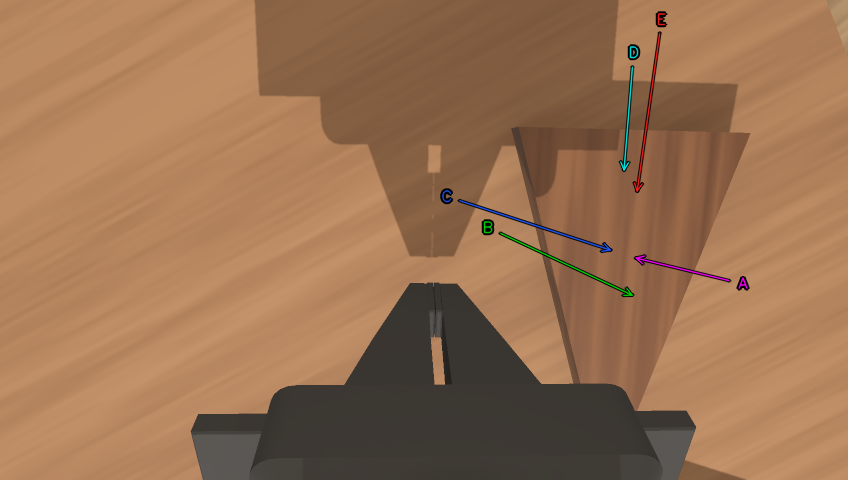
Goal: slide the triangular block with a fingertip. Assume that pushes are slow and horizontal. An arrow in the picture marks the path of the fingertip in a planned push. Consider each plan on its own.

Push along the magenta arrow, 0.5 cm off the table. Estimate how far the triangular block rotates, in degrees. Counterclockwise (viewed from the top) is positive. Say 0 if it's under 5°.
0

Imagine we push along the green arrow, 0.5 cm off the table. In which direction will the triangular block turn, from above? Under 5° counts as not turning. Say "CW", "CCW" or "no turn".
CCW

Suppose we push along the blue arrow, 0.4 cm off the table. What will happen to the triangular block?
It slides, and turns clockwise by about 10° (seen from above).
